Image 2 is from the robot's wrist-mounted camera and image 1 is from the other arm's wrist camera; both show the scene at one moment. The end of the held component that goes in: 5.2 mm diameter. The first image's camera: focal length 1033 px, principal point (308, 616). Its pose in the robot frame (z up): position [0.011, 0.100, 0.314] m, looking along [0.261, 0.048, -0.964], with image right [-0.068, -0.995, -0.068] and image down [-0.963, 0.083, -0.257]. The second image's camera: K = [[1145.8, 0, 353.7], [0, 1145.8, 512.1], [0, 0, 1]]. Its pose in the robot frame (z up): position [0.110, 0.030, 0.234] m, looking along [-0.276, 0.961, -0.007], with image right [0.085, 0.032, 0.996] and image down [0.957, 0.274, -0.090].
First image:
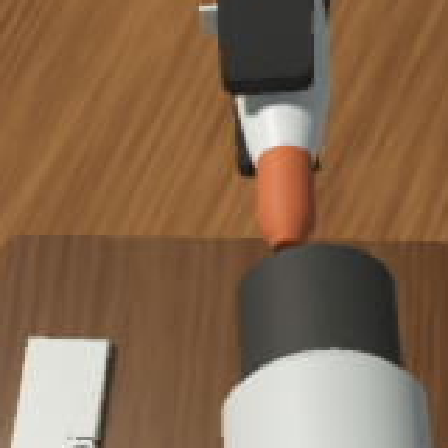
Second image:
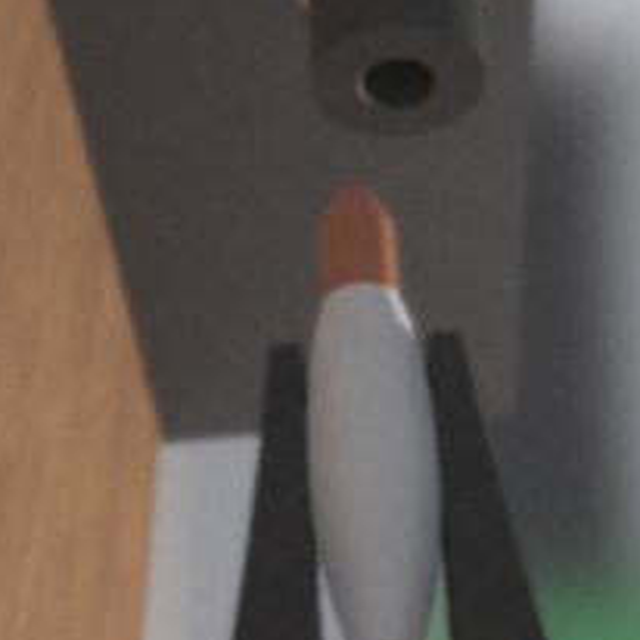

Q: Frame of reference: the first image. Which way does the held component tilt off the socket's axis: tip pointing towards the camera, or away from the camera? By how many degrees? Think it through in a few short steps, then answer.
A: Tip at (287, 248)
10 mm back along its center line: (284, 152)
If it were straight, that would be at (281, 155)
The difference has a component of 3.0 px towards the camera
At about 8.22 px/mm, that's 3.0 / 8.22 = 0.4 mm
Its tail end leans asin(0.4 / 10) = 2° that way, so its tip points away from the camera
So: Away, 2°

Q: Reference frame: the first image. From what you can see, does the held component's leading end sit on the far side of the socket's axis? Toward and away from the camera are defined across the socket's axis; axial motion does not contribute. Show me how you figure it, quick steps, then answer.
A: The first image: tip at (287, 248), socket at (315, 296)
The second image: tip at (353, 195), socket at (398, 85)
Let g be the gap along the axis, d the offset away from the first image's camera, and s the offset to the right in the first image
s ≈ -2.0 mm
In the first image it looks 4.1 mm out along the axis: 0.81 g - 0.58 d - 0.01 s = 4.1
In the second image it looks -3.6 mm across the axis (right is positive): -1.0 d = -3.6
Solving: g = 7.6 mm, d = 3.6 mm
So: Yes
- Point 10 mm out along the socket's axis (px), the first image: (307, 195)
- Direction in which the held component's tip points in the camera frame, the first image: [0.04, 0.96, -0.28]
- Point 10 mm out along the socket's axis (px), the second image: (403, 207)
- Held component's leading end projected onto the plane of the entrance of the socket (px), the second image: (350, 105)
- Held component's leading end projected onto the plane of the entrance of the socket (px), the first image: (292, 323)

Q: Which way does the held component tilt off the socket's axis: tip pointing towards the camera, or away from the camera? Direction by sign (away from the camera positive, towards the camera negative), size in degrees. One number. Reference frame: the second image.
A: 2

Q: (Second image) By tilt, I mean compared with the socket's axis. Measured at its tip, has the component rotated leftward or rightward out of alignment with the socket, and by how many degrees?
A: Leftward, 2°
